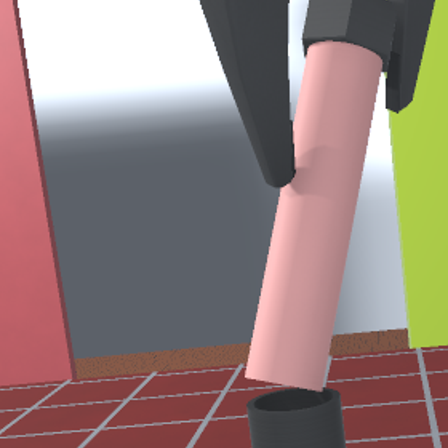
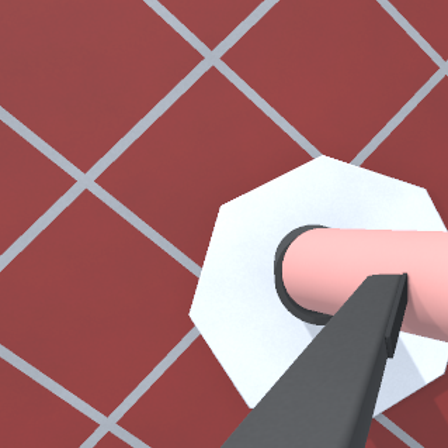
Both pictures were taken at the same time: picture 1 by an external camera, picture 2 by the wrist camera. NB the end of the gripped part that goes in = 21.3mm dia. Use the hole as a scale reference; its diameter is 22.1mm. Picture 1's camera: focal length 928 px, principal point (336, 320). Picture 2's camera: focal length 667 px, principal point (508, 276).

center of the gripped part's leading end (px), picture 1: (283, 384)
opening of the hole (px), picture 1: (293, 399)
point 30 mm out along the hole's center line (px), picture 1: (280, 290)
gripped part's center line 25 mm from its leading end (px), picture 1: (300, 294)
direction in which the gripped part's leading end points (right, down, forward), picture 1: [-0.18, 0.98, -0.08]
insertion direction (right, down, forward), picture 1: [0.10, 0.98, 0.18]
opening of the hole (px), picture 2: (325, 277)
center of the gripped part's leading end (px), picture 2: (322, 269)
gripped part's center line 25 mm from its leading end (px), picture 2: (372, 276)
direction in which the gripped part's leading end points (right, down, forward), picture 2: [-0.66, -0.07, 0.75]
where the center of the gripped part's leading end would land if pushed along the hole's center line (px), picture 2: (321, 268)
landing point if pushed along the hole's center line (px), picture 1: (285, 399)
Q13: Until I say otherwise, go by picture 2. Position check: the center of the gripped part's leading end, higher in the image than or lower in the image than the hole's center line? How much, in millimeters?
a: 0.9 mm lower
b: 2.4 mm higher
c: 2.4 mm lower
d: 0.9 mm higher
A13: b
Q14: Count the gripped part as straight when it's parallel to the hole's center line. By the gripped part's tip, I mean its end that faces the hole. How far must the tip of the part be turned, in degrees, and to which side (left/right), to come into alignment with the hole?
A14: 22 degrees, right
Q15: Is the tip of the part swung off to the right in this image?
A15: No.
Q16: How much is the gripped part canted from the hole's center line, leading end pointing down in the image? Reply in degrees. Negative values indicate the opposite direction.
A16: 0
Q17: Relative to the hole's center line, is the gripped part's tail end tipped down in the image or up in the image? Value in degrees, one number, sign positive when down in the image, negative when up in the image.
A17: 0
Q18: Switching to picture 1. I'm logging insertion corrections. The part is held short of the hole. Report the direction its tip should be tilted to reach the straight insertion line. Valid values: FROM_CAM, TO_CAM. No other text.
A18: FROM_CAM
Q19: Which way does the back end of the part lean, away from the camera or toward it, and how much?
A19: Away from the camera, 14 degrees.
